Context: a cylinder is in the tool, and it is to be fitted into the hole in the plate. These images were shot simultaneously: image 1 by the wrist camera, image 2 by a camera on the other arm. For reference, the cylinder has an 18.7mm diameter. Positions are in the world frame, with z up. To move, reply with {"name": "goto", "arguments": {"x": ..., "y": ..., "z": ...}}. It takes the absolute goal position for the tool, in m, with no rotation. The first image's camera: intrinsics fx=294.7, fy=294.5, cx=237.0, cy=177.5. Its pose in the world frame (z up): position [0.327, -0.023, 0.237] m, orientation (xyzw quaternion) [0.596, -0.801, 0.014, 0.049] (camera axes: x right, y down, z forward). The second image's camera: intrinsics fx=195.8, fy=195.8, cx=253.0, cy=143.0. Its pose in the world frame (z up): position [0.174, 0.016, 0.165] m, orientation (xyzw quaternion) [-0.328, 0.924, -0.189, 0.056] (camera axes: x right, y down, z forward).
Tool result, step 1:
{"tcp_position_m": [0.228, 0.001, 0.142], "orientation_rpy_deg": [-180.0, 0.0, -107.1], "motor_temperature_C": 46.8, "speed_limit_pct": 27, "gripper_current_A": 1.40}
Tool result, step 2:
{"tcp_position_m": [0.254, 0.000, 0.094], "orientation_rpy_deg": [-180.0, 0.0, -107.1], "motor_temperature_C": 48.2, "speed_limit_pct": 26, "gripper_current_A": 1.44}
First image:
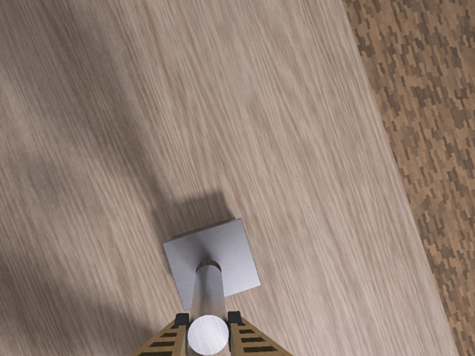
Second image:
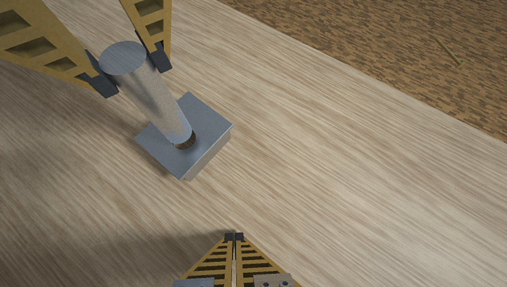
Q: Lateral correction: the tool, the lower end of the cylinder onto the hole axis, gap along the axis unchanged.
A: {"name": "goto", "arguments": {"x": 0.254, "y": 0.000, "z": 0.094}}

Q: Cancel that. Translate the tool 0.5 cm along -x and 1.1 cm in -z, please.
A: {"name": "goto", "arguments": {"x": 0.249, "y": 0.000, "z": 0.083}}

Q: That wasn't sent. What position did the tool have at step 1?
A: [0.228, 0.001, 0.142]
